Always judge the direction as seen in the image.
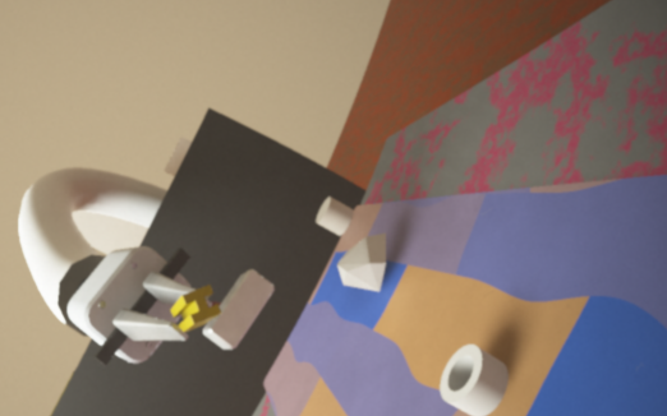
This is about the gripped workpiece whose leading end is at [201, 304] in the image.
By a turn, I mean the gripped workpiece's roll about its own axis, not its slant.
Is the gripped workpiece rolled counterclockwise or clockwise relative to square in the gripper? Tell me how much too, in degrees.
Clockwise, 31 degrees
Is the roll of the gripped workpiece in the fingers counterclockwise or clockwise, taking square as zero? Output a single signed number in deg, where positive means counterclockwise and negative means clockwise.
-31
